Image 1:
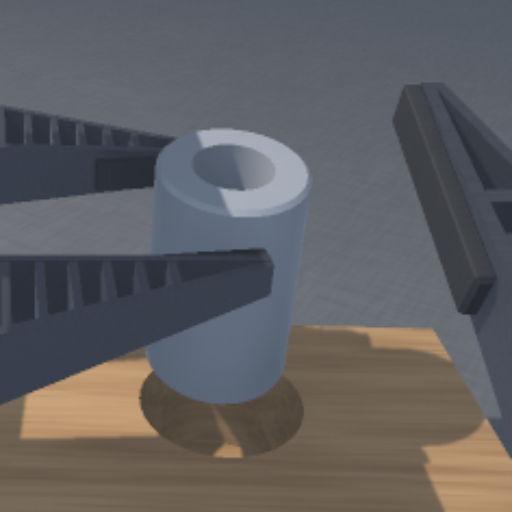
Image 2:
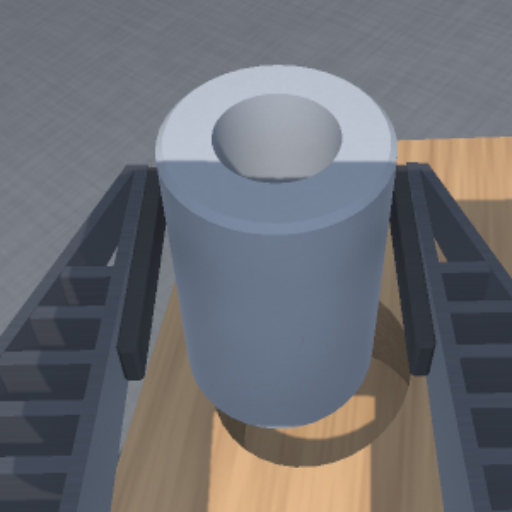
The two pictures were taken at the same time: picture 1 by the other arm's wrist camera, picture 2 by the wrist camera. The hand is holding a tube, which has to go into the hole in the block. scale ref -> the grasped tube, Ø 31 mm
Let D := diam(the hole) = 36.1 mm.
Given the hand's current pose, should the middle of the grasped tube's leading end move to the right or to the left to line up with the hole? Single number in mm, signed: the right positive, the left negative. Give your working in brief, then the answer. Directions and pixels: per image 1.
Leading end at (214, 348), hole at (220, 400)
Gap along the axis ≈ 11.0 mm
Pushed straight in, it lands at (212, 391)
Its miss has a component of 8.6 px to the left
Scale that way ≈ 4.53 px/mm
Offset = 8.6 / 4.53 = 1.9 mm
So: 1.9
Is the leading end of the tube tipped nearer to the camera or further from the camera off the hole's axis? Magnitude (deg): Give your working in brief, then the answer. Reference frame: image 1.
If it were straight, the tube would be seen about 57° from end-on
It's seen about 46° from end-on
Its top leans 57 - 46 = 11° nearer to the camera, so its leading end points further from the camera
So: further, 11°
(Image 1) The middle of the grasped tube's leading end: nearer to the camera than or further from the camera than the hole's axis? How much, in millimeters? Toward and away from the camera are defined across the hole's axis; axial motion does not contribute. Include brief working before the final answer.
Image 1: leading end at (214, 348), hole at (220, 400)
Image 2: leading end at (280, 340), hole at (310, 366)
Let g be the gap along the axis, d the offset away from image 1's camera, and s the offset to the right in image 1
s ≈ -1.9 mm
In image 1 it looks 10.5 mm out along the axis: 0.81 g + 0.58 d = 10.5
In image 2 it looks -3.3 mm across the axis (right is positive): -0.85 d + 0.52 s = -3.3
Solving: g = 11.0 mm, d = 2.7 mm
So: further, 2.7 mm
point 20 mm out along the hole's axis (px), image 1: (224, 318)
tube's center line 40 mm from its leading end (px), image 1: (230, 197)
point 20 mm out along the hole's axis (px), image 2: (288, 301)
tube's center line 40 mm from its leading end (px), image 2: (277, 175)
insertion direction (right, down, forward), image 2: [0.18, 0.73, 0.66]
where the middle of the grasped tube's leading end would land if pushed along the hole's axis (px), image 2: (292, 373)
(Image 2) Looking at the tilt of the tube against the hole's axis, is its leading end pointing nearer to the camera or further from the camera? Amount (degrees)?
further, 4°
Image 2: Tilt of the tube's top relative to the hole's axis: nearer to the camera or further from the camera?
nearer
